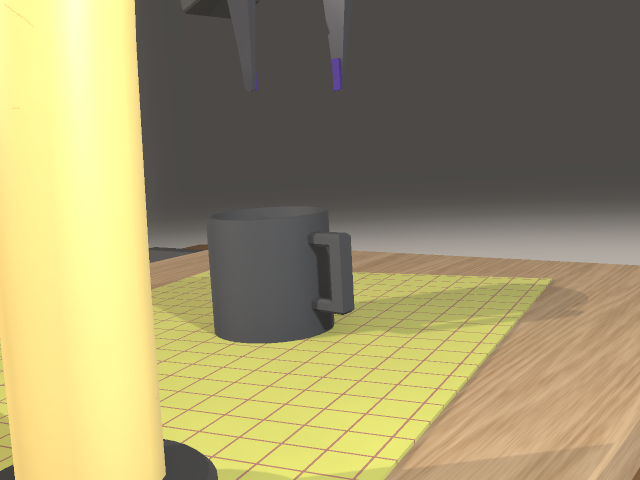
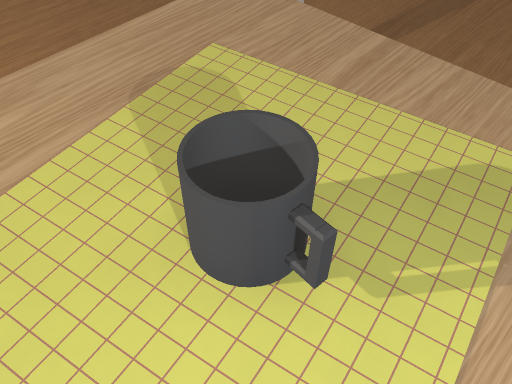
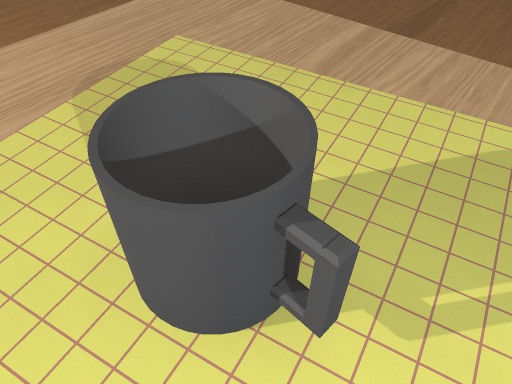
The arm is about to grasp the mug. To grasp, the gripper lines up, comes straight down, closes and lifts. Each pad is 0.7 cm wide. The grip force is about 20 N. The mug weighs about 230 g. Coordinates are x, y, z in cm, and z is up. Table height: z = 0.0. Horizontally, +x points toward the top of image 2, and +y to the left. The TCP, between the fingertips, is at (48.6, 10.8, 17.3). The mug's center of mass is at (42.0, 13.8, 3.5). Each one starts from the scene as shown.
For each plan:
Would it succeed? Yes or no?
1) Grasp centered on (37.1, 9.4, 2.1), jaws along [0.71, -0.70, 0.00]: Yes
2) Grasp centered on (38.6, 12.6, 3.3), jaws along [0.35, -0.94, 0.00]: Yes
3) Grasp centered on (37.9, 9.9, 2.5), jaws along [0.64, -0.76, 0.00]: Yes
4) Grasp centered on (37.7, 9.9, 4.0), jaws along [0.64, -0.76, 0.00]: Yes
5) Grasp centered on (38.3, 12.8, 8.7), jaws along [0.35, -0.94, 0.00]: No
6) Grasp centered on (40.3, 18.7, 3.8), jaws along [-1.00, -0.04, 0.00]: No
